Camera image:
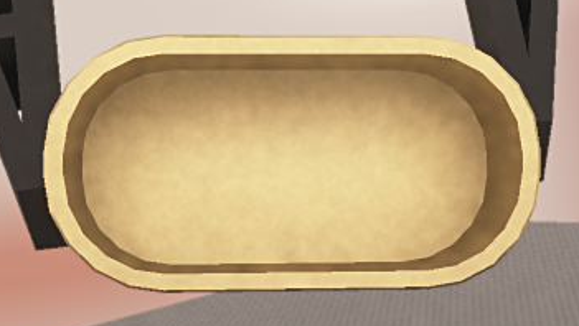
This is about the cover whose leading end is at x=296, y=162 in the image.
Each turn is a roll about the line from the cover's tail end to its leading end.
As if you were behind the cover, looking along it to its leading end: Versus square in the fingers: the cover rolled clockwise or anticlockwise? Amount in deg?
7 degrees anticlockwise

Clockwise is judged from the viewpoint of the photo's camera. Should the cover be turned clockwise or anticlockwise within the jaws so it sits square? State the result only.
anticlockwise

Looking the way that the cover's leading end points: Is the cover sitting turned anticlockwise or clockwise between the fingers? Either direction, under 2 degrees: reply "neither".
anticlockwise
